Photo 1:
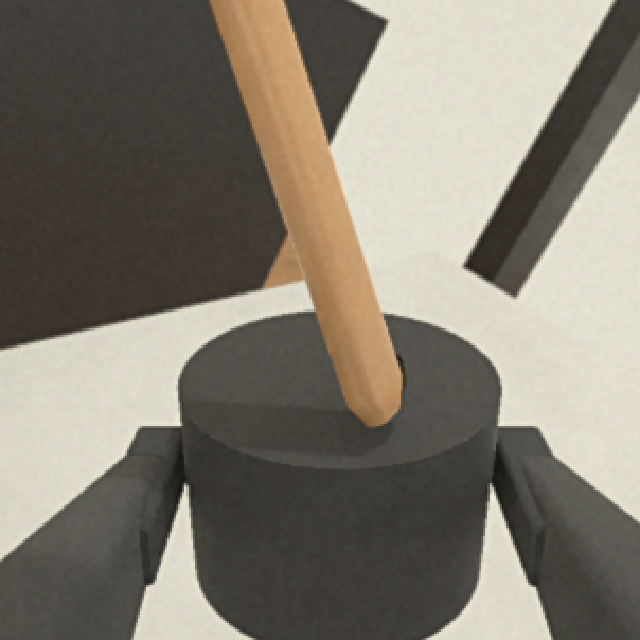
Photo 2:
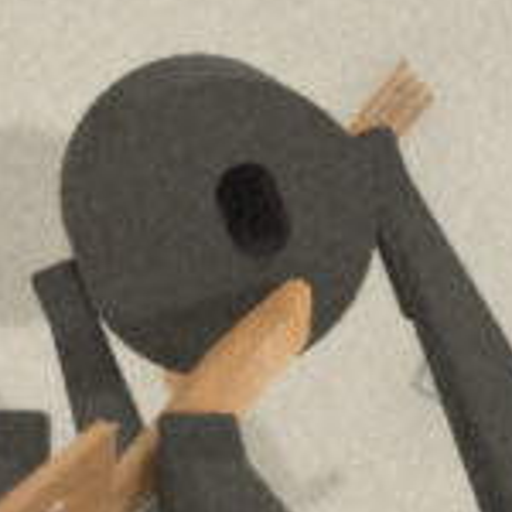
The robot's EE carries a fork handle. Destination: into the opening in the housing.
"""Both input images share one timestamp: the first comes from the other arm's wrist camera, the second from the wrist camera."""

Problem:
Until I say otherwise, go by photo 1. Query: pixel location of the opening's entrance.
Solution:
[372, 371]
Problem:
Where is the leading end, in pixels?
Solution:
[383, 416]
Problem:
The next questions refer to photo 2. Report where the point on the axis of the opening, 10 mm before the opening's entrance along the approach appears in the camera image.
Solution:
[265, 225]
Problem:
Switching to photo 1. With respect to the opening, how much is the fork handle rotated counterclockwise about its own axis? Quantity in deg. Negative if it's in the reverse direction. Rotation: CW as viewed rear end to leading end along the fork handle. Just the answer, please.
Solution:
-24.0
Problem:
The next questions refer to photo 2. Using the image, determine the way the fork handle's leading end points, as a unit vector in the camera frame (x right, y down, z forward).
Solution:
[0.31, -0.23, 0.92]
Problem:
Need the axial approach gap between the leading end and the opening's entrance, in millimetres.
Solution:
3 mm
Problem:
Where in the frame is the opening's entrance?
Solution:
[253, 212]
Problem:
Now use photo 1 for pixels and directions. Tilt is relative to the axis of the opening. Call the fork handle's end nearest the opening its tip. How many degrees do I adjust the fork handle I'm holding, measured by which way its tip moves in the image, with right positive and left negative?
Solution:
-19.4°
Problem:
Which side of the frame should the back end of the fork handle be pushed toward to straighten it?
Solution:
Right
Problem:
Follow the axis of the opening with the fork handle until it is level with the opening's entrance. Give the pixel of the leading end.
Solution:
[382, 432]
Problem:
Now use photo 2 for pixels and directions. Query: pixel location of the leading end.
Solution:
[297, 311]
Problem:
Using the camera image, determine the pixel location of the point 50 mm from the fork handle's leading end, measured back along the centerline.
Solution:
[238, 373]
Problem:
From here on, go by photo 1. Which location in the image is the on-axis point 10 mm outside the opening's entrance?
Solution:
[374, 314]
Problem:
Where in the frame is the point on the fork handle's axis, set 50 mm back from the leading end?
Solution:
[265, 55]
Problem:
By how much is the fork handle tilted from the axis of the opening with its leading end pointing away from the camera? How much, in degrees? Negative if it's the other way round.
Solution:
-13.4
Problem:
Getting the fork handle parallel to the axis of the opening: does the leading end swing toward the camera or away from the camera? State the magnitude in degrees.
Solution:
Away, 13.4°
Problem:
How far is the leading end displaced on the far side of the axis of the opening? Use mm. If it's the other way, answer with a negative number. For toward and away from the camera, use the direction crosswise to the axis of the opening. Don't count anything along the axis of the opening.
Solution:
-18
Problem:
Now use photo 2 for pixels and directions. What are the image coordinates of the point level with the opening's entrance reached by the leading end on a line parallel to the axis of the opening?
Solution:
[293, 306]
